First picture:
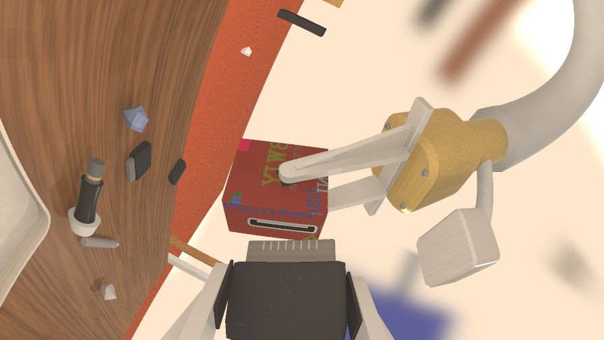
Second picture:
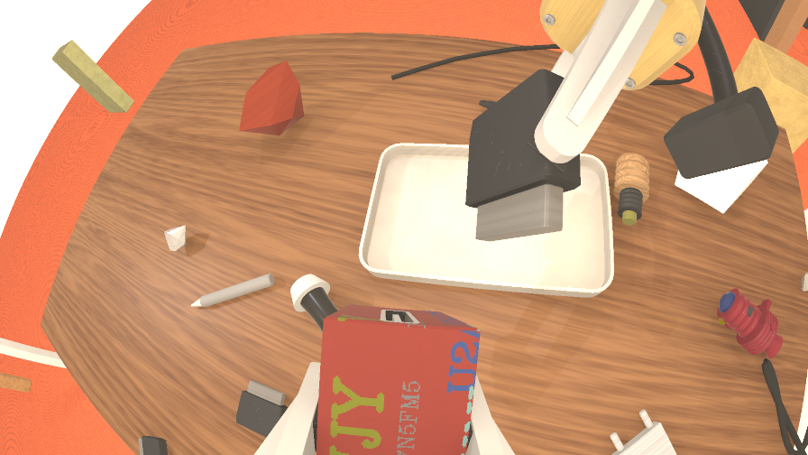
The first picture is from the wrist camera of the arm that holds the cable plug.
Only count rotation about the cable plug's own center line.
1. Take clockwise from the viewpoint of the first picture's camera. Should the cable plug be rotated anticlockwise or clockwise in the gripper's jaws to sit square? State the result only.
clockwise

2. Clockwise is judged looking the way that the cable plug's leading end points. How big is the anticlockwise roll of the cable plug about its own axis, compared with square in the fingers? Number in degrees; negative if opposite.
14

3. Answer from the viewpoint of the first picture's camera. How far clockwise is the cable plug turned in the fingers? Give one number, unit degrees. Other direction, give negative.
-14
